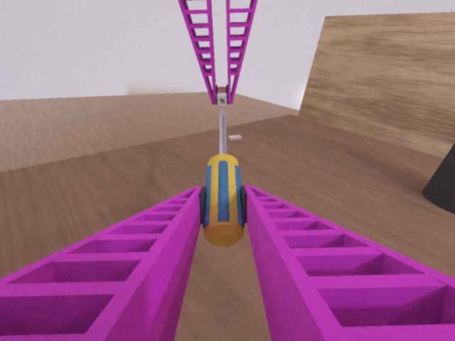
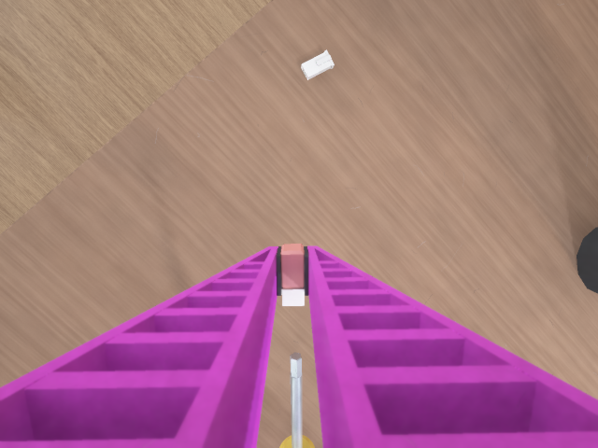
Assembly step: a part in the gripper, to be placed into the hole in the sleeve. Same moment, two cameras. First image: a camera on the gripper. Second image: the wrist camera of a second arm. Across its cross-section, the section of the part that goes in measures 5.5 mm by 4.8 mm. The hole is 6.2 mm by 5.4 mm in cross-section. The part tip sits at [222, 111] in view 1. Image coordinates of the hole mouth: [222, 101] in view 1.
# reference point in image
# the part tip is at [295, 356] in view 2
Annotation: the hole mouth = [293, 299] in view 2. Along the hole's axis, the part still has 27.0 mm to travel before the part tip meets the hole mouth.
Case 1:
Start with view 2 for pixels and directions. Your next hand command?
Swing the part's back end 2 deg toward the viewer, pivoting on its leading end. Turn it 9 deg anticlockwise, as seen from its back end. Shift the part 0.8 mm to the left and 3.0 mm away from the viewer. Then guide it straight in.
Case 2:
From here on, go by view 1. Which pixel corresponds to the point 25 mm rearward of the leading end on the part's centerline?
[222, 128]
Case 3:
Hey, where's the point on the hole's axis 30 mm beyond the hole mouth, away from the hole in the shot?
[222, 116]
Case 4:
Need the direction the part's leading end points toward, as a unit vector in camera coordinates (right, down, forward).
[-0.02, -0.73, 0.68]
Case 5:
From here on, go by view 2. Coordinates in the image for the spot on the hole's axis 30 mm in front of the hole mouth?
[294, 356]
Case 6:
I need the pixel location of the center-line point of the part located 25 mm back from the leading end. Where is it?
[296, 397]
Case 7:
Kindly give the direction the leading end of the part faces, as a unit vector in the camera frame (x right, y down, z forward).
[-0.01, -0.95, -0.32]
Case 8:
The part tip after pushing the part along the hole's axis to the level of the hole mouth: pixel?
[295, 303]
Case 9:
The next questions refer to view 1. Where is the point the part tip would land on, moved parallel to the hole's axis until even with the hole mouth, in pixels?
[222, 98]
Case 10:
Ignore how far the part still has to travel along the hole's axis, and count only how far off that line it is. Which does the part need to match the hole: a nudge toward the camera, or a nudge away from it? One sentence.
It needs a nudge away from the camera.
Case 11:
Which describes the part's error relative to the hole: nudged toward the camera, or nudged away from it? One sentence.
It's nudged toward the camera.
